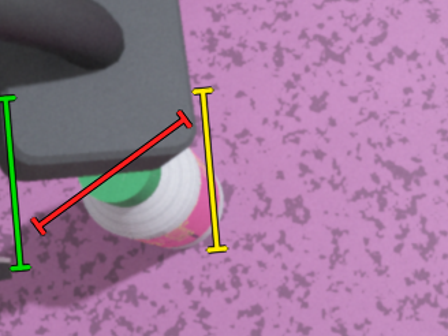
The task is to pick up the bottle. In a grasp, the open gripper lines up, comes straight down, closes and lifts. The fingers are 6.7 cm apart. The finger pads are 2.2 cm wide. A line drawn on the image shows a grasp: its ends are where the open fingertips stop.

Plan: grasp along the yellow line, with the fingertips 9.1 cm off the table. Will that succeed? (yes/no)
no
